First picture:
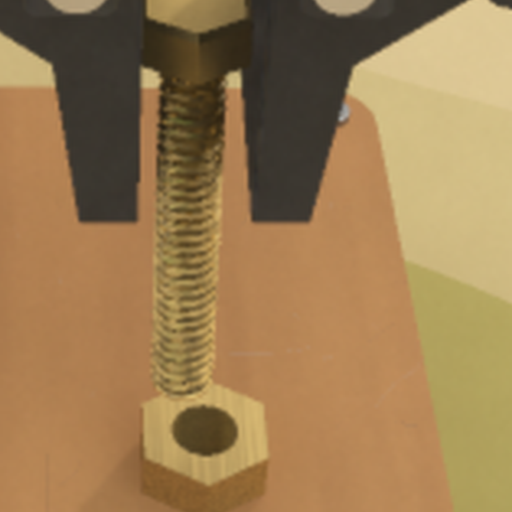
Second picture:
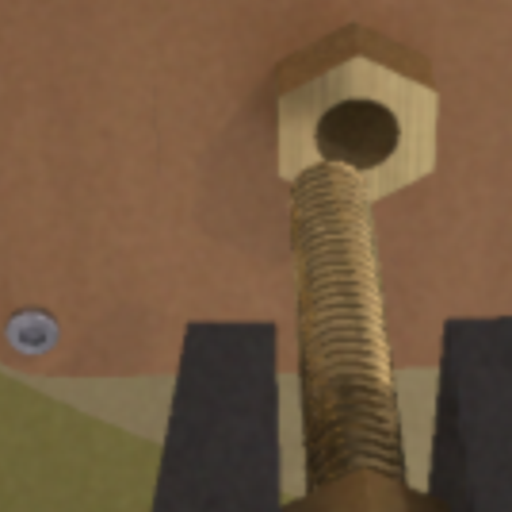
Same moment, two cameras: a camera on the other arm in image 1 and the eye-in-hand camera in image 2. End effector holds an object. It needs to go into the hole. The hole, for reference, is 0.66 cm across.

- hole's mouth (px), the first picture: [204, 430]
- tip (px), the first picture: [181, 380]
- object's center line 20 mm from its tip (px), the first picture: [187, 218]
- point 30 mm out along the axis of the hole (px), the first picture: [222, 201]
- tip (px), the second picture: [329, 193]
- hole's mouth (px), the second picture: [357, 135]
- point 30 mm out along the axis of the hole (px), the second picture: [394, 384]
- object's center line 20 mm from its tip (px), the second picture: [344, 352]
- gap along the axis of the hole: 7.4 mm
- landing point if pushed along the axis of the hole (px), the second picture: [322, 140]
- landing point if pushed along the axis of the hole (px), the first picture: [178, 433]
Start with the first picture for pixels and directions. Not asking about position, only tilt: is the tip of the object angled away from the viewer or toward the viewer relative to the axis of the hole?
toward
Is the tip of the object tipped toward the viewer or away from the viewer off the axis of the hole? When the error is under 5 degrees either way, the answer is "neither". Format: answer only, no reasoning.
neither
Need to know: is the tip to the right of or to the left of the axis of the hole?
left
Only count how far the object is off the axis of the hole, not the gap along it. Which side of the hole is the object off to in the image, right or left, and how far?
Left, 2.6 mm
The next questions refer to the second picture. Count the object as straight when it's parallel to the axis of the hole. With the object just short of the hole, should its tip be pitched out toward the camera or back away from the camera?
Out toward the camera
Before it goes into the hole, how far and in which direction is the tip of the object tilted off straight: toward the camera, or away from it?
3.1° away from the camera
